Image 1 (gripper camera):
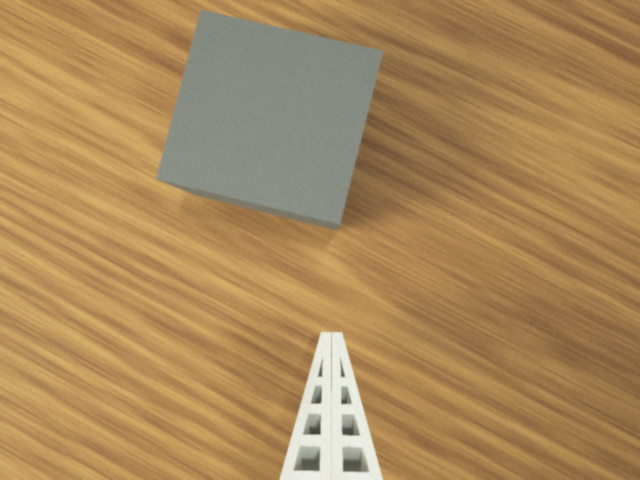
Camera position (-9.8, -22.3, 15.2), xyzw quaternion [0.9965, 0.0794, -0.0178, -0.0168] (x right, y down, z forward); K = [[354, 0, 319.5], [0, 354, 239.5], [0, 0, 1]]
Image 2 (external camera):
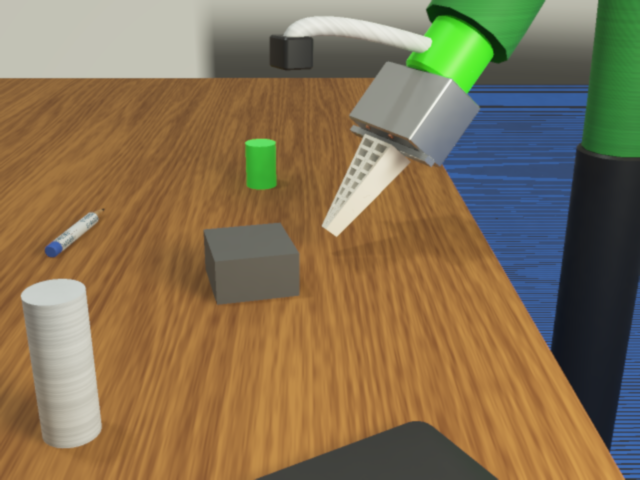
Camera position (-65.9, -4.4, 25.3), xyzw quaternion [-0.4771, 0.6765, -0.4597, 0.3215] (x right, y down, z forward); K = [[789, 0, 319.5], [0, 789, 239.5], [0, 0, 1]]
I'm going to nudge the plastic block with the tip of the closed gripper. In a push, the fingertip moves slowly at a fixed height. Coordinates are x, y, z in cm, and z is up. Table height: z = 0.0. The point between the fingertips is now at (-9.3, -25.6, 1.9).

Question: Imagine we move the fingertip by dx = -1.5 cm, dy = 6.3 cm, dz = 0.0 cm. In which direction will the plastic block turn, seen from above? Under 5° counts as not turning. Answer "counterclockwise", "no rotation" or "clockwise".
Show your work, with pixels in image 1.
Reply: The push goes from (331, 343) to (319, 170).
In image 1, it goes mostly up.
The center of mass is at (276, 131).
The push's line passes right of the center of mass.
Pushing up, right of the center of mass, turns it counterclockwise.
Answer: counterclockwise
